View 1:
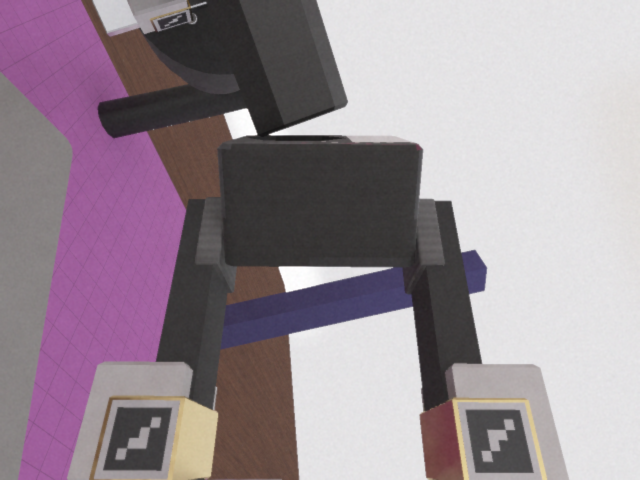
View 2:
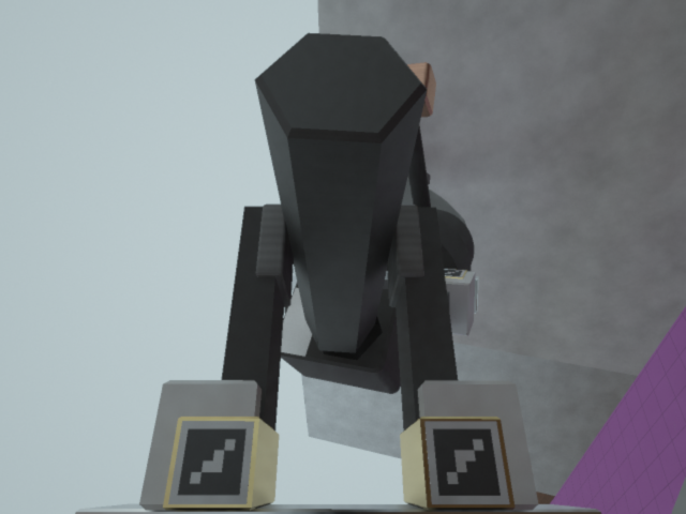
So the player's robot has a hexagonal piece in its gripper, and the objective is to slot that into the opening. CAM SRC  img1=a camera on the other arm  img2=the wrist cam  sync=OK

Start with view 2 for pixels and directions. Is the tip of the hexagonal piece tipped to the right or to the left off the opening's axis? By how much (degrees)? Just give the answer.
19° left
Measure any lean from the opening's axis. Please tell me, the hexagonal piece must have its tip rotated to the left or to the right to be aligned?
To the right.
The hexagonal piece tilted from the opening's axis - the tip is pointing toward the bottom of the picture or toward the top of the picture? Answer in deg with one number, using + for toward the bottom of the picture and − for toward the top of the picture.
-6
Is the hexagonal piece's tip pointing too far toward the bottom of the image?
No
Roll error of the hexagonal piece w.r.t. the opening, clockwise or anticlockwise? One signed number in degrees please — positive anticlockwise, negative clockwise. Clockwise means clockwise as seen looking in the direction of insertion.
11
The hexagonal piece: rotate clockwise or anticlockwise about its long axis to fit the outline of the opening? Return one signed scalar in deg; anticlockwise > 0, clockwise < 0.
-11
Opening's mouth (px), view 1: (296, 137)
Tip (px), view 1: (304, 121)
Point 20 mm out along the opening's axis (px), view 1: (295, 71)
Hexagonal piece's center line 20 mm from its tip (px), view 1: (282, 58)
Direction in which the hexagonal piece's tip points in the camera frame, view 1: [0.33, 0.90, 0.27]
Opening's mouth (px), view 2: (348, 327)
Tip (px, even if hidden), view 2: (339, 322)
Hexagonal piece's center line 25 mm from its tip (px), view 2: (339, 302)
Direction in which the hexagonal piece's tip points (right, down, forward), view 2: [-0.01, 0.48, 0.88]
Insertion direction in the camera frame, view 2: [0.32, 0.54, 0.78]
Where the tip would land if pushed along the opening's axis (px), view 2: (343, 327)
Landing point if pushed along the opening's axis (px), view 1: (304, 137)
